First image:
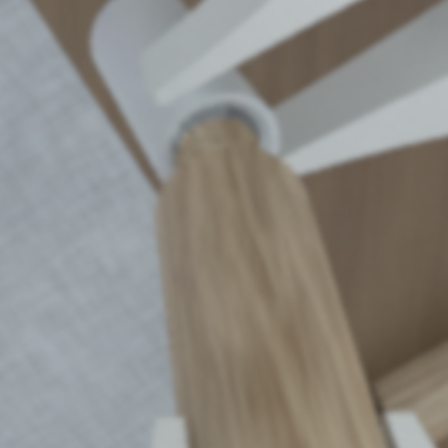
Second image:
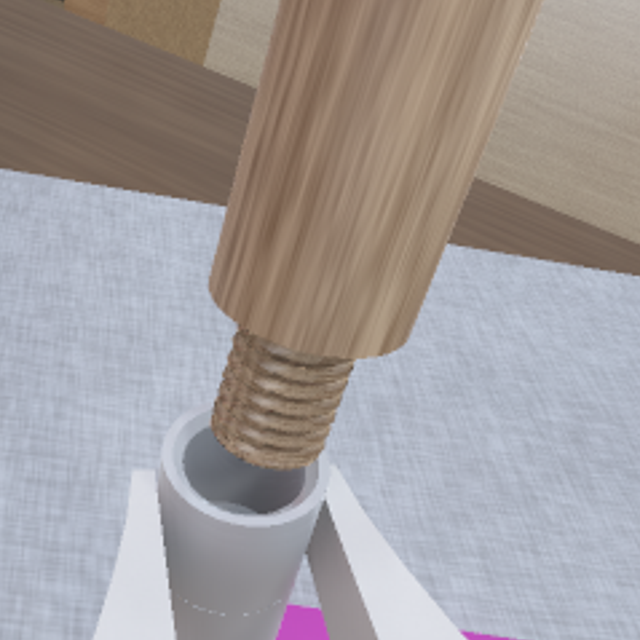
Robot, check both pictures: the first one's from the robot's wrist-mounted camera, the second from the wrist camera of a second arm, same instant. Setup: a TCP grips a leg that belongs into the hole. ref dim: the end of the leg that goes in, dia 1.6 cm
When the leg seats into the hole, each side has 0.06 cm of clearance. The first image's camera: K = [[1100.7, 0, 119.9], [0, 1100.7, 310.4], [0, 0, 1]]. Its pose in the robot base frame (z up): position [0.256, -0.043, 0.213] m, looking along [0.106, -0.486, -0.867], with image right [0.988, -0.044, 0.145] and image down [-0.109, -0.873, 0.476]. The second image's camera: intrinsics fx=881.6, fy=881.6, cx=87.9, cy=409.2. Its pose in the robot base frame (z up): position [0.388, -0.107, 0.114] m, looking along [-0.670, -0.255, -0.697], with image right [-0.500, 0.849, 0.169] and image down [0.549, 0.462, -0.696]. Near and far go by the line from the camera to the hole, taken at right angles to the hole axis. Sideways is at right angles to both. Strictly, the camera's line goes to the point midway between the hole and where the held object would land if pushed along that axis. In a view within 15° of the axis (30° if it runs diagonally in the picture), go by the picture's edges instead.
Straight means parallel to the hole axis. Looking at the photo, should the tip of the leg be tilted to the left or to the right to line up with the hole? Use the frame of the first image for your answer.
To the left.
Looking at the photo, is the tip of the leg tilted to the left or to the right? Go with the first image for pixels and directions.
To the right.
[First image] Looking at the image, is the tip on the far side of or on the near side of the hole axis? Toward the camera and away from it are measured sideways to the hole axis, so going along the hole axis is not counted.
near side
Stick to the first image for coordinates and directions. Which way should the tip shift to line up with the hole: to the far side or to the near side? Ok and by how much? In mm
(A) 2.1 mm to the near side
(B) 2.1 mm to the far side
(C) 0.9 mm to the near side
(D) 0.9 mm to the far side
B
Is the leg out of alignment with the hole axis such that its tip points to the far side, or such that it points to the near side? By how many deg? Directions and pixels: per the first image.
far side, 7°
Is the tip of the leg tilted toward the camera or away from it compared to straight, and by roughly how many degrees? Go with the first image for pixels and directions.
Away from the camera, 7°
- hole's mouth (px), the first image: (219, 152)
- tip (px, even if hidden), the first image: (218, 156)
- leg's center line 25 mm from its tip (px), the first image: (233, 228)
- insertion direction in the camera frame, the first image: [-0.24, -0.57, 0.79]
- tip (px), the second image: (265, 435)
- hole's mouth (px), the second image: (245, 458)
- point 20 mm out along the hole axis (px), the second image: (269, 352)
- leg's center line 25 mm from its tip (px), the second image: (318, 271)
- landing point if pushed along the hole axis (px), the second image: (260, 455)
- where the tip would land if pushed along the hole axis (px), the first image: (211, 145)
